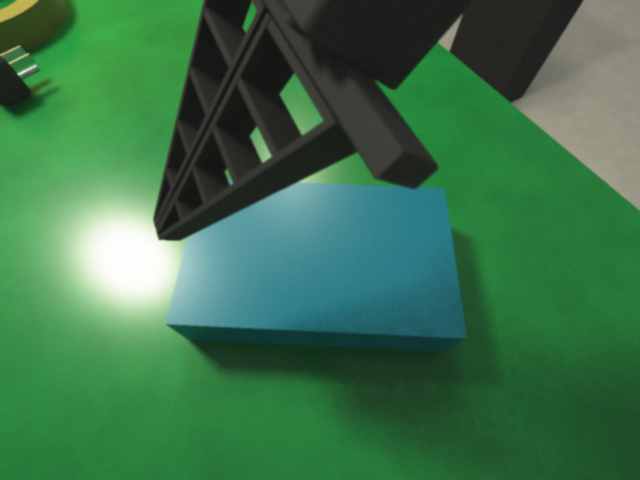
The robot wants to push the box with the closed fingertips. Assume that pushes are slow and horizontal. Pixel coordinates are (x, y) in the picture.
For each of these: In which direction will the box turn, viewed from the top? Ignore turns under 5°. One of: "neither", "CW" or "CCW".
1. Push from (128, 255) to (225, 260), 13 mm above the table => neither
